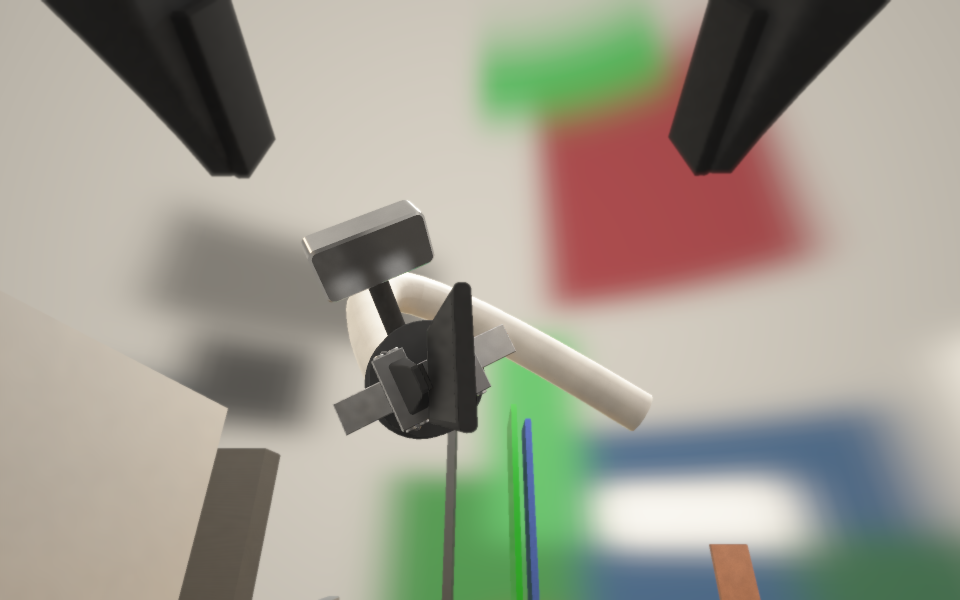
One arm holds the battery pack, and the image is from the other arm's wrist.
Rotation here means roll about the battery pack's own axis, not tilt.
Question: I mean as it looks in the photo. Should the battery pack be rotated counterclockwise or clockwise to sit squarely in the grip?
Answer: Counterclockwise

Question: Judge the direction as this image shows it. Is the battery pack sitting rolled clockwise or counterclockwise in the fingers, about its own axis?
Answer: Clockwise
